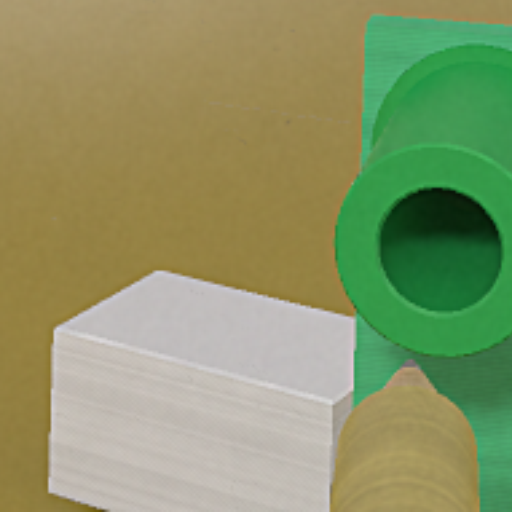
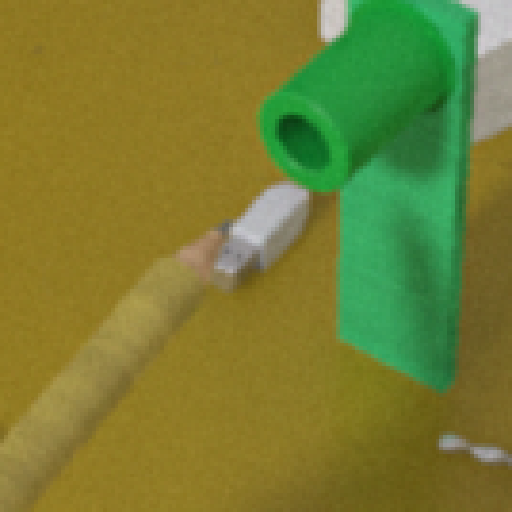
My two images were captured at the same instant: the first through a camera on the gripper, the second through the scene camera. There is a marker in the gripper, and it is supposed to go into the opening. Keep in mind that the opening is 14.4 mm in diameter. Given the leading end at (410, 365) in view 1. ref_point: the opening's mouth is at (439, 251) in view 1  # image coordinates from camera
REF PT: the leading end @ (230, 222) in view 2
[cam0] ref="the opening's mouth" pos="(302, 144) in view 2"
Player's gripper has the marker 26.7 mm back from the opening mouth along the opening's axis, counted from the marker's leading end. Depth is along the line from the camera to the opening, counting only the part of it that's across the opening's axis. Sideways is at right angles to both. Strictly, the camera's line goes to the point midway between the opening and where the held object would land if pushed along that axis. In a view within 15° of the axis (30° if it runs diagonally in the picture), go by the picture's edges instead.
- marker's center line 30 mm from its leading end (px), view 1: (405, 496)
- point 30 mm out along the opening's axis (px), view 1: (396, 356)
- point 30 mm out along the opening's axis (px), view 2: (216, 221)
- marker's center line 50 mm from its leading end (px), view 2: (108, 366)
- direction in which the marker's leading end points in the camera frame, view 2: [0.53, -0.66, 0.53]
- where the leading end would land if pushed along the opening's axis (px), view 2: (305, 153)
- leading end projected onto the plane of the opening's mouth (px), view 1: (447, 271)

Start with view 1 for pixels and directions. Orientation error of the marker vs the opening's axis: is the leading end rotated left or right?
left

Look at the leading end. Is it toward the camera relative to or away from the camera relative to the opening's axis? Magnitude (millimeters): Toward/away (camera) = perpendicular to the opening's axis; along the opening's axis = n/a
away, 1.8 mm

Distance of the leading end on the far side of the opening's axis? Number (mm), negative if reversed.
1.8

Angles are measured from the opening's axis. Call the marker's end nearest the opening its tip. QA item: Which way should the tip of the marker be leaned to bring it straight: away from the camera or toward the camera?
The tip should be leaned 4.6° toward the camera.

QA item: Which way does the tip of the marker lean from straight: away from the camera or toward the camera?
The tip leans 4.6° away from the camera.

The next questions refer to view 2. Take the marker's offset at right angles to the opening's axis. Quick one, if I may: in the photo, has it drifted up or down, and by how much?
Down, 2.0 mm

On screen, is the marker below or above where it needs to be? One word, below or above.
below

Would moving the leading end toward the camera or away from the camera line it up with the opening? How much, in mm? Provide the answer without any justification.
toward, 1.3 mm

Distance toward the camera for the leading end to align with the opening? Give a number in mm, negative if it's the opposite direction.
1.3
